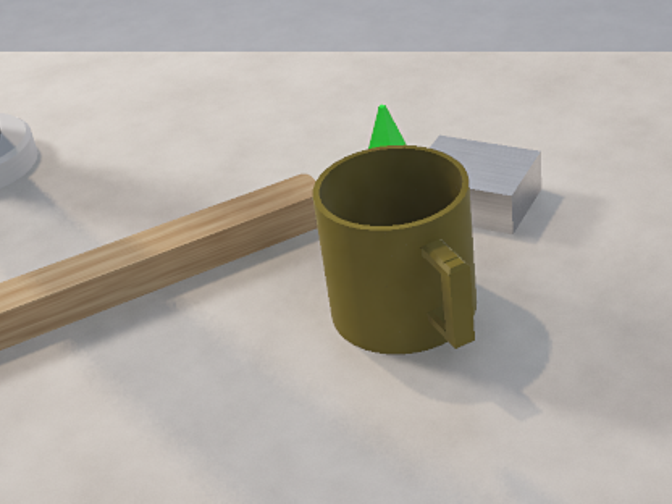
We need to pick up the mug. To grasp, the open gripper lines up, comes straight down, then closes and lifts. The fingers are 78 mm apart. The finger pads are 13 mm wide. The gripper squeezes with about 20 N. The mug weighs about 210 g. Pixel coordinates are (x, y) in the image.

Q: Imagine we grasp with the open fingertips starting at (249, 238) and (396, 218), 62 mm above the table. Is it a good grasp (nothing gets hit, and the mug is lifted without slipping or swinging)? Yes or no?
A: Yes
